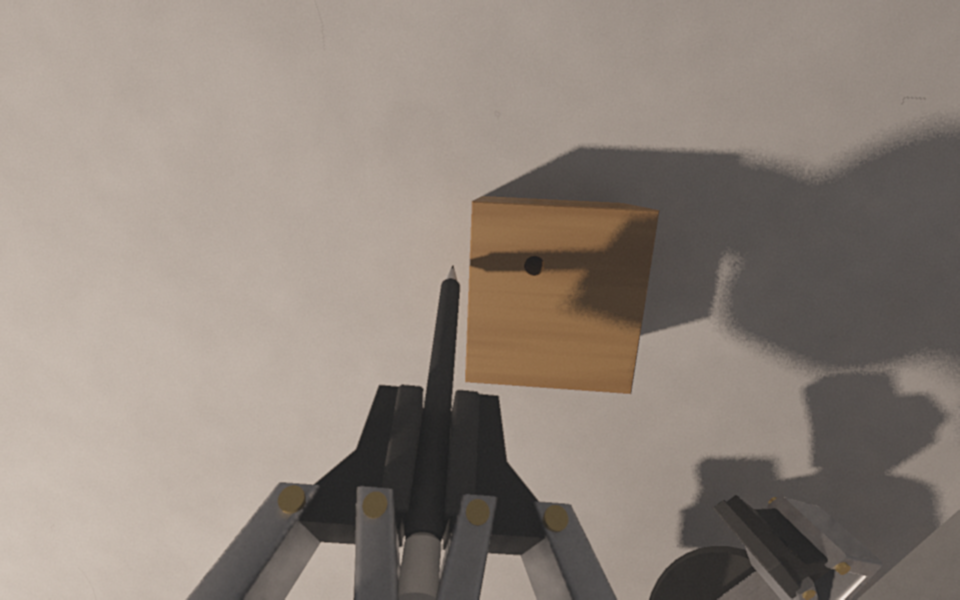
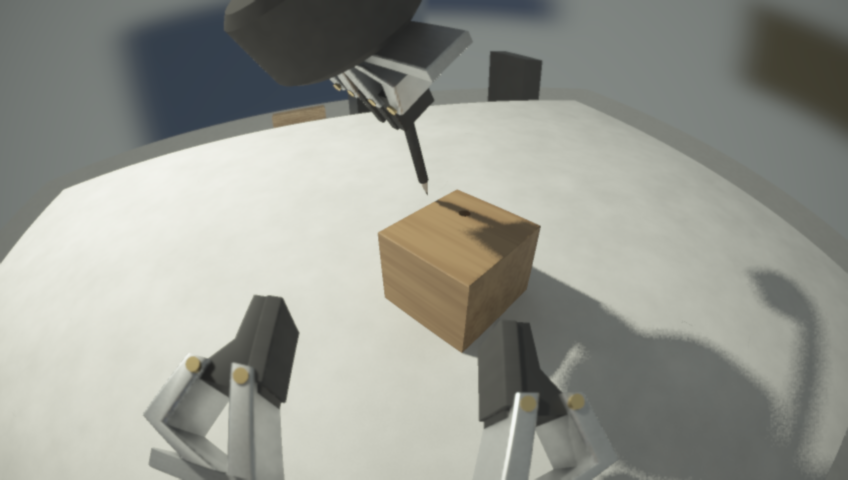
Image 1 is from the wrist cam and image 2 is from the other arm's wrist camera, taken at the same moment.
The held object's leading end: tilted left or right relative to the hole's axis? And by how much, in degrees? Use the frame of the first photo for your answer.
3° left

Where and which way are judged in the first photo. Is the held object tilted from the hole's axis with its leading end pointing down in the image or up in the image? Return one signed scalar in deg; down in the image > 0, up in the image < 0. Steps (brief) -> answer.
Leading end at (452, 265)
50 mm back along its center line: (443, 354)
If it were straight, that would be at (429, 300)
The difference has a component of 57.3 px down in the image
At about 3.39 px/mm, that's 57.3 / 3.39 = 16.9 mm
Its back end leans asin(16.9 / 50) = 20° that way, so its leading end points up in the image
=> -20

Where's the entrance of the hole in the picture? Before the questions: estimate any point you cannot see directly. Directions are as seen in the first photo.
(534, 265)

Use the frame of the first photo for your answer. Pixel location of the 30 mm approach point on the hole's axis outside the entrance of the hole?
(539, 283)

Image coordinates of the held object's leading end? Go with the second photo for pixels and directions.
(427, 195)

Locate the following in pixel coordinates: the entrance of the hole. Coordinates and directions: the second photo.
(464, 213)

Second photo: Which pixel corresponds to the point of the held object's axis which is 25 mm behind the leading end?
(420, 168)

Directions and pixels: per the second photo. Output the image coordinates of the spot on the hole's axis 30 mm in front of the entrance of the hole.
(466, 170)

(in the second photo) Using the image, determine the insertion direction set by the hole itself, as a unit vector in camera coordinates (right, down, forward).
[0.01, 0.81, 0.59]

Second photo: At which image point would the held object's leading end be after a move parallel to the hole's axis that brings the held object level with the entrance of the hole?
(427, 197)

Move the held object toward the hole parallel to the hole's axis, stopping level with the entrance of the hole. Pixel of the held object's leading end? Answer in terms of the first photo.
(453, 264)
